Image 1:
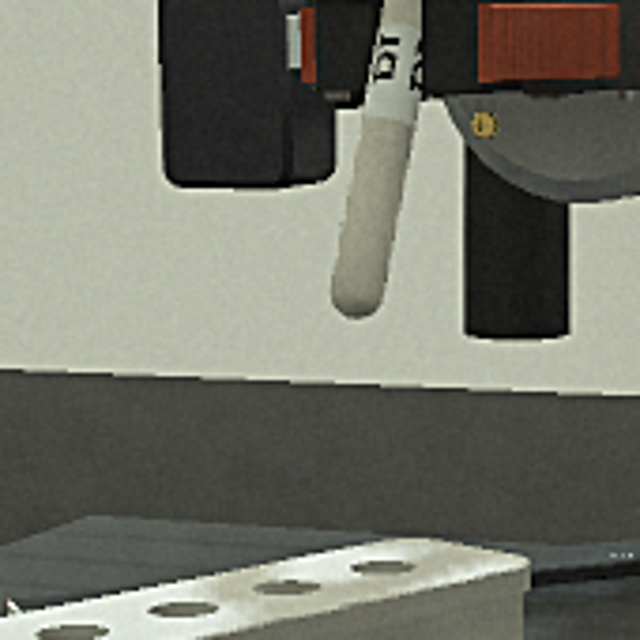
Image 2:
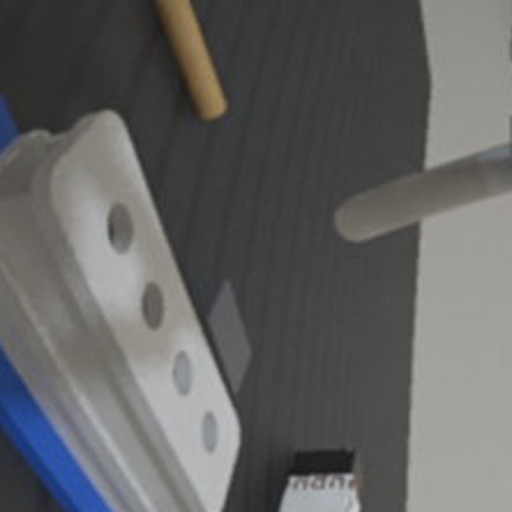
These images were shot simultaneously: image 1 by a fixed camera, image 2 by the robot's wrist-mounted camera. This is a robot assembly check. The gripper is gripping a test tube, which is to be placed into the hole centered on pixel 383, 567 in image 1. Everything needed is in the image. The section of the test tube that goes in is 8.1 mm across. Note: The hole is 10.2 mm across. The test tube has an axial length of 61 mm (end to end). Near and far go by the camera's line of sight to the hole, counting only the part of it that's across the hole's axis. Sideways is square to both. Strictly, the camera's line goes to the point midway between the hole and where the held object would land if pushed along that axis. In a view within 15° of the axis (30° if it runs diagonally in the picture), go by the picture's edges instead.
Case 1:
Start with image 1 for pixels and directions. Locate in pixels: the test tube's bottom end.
(352, 317)
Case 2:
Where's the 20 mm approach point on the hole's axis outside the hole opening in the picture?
(380, 438)
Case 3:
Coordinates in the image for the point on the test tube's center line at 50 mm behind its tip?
(410, 6)
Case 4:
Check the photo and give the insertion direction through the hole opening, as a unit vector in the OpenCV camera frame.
[0.01, 0.98, 0.17]
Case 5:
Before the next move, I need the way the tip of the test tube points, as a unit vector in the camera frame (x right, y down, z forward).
[-0.16, 0.96, -0.24]
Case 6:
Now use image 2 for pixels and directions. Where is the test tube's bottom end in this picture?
(339, 225)
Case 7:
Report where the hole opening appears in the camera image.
(120, 228)
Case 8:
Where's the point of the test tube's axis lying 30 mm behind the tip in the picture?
(492, 172)
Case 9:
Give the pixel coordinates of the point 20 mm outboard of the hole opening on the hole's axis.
(221, 210)
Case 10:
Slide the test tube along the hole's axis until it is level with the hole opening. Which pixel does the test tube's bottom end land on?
(139, 252)
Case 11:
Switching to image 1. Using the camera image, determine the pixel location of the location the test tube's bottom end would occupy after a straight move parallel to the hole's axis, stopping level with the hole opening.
(357, 578)
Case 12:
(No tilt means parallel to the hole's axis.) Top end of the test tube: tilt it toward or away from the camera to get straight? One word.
toward
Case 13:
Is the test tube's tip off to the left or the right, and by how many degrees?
The left, 11°
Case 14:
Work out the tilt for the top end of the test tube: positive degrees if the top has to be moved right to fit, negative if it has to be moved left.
-11°
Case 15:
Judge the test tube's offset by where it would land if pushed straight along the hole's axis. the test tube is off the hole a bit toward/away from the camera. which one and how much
toward, 7.8 mm
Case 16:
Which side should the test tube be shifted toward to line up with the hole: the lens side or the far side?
the far side
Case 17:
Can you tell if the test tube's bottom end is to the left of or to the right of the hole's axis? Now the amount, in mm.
Left, 3.9 mm
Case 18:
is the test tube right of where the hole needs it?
no
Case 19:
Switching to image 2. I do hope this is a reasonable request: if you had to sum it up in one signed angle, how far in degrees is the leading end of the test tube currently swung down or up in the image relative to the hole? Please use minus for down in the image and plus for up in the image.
-16°
